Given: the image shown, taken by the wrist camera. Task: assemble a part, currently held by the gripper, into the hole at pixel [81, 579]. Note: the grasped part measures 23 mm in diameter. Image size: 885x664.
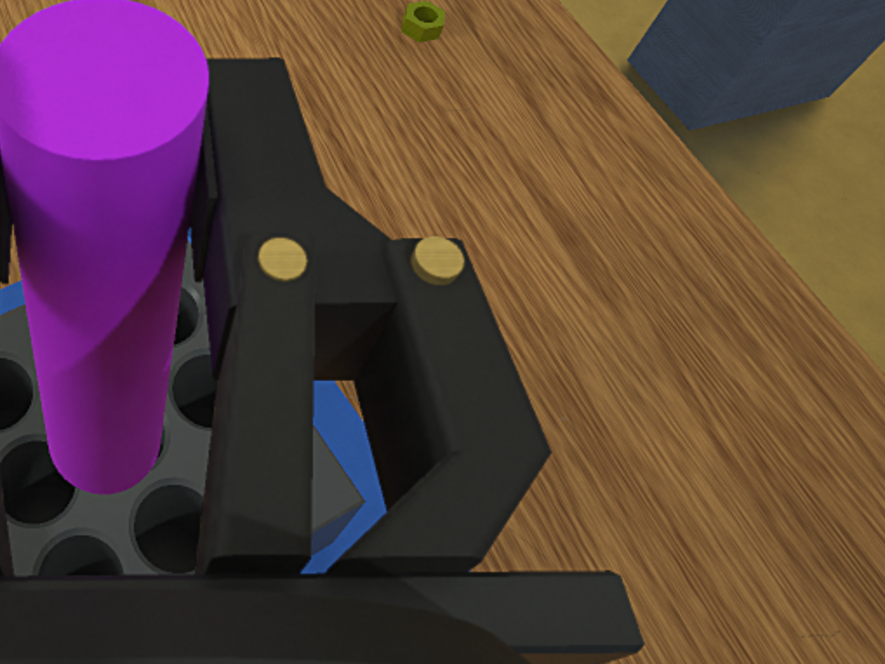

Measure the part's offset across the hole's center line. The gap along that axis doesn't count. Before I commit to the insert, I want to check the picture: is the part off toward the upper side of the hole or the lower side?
It's off toward the upper side in the picture.
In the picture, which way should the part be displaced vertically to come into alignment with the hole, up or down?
Down
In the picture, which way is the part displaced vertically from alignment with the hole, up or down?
Up
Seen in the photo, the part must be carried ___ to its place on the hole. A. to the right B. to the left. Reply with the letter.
B
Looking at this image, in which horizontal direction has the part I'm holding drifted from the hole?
To the right.
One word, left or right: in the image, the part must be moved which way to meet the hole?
left
